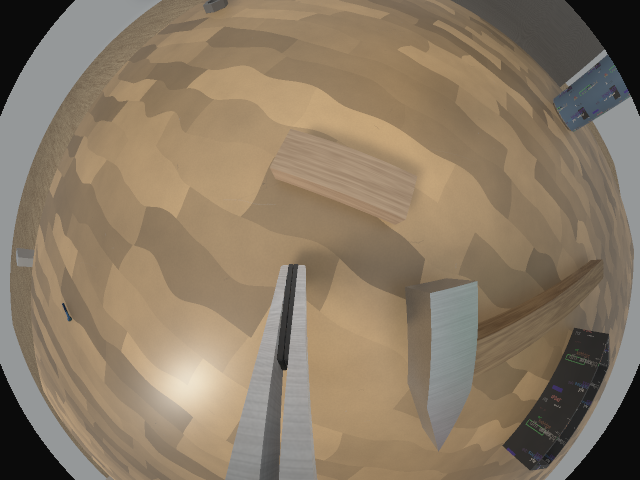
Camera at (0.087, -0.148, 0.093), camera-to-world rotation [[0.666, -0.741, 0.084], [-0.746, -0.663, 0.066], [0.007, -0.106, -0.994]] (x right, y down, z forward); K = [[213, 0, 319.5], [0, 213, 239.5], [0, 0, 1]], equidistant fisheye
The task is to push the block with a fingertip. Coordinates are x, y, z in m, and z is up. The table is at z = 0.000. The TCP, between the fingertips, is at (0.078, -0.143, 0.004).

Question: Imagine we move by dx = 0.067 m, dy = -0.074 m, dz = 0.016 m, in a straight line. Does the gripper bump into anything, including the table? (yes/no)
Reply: yes
